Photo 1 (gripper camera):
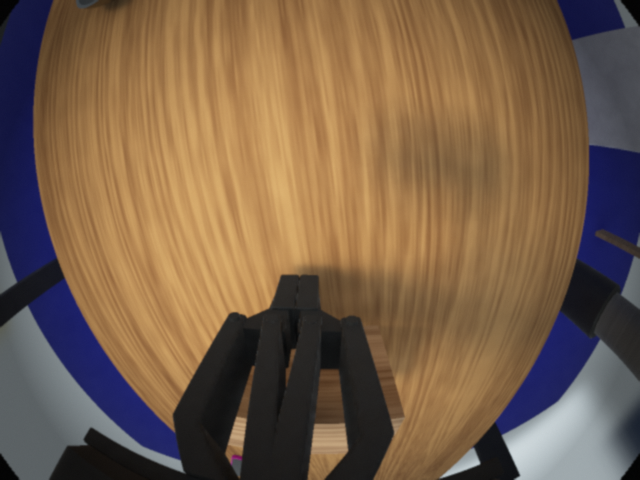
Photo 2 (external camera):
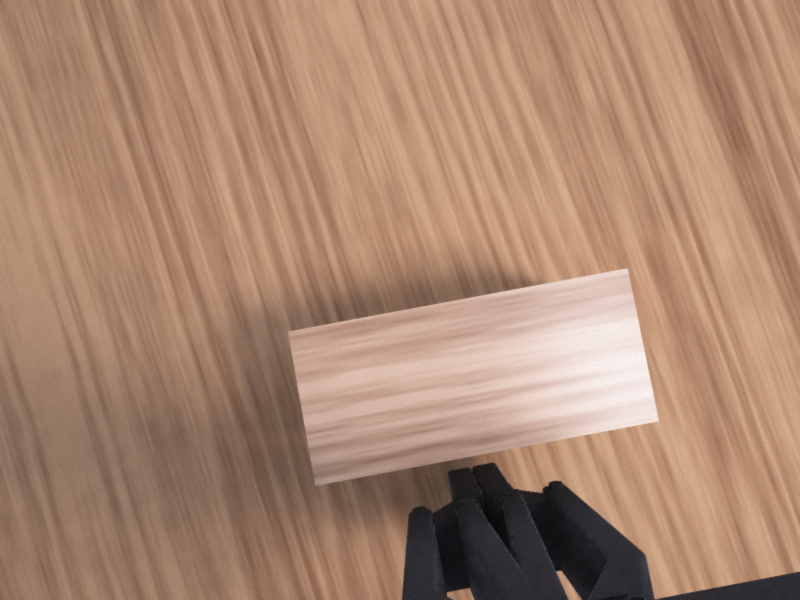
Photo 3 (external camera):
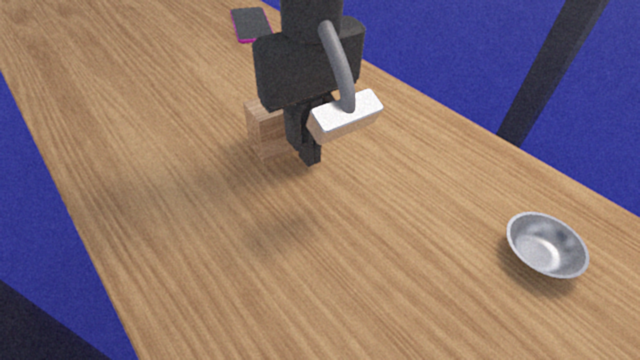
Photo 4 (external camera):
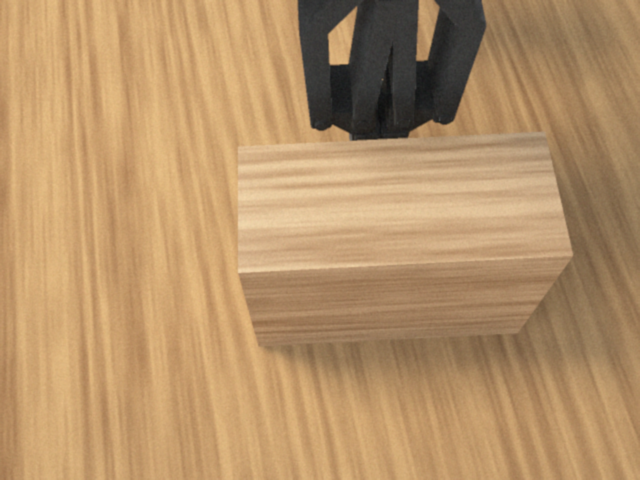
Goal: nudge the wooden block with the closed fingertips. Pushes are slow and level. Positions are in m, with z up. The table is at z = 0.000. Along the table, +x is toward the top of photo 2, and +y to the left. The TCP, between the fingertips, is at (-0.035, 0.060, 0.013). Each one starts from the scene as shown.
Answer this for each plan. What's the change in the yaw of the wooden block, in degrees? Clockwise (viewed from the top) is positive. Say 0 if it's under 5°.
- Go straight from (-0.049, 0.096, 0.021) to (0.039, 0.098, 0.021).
48
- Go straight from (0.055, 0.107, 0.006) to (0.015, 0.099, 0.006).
-25
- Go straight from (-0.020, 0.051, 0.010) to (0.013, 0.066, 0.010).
0
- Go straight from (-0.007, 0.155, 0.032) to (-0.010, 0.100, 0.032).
-14
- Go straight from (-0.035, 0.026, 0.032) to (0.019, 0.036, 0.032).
-24
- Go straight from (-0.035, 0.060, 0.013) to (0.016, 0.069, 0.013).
0
